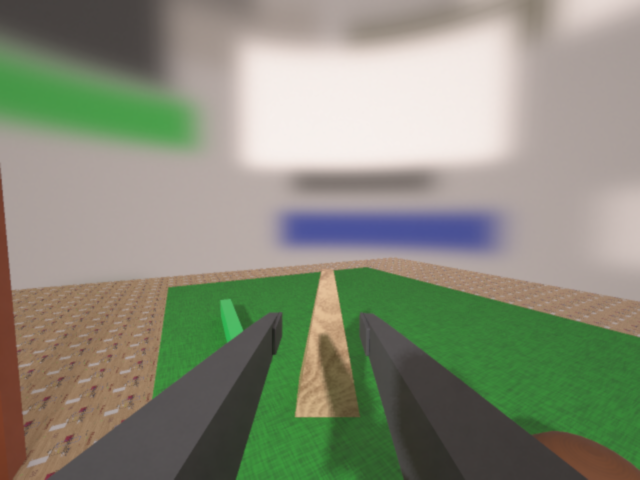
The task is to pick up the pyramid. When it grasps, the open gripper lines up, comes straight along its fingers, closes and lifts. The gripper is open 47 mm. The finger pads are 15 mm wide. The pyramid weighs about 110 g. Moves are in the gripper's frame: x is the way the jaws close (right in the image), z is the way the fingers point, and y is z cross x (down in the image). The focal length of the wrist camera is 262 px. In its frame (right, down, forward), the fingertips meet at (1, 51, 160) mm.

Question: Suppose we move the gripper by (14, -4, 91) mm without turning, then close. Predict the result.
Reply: The fingers miss it, and close on air.

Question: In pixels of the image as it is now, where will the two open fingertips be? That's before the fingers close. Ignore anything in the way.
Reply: (311, 282) and (360, 282)

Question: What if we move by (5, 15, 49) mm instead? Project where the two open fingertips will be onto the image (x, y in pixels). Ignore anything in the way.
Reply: (297, 317) and (356, 318)

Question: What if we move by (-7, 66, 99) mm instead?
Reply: (290, 347) and (337, 348)
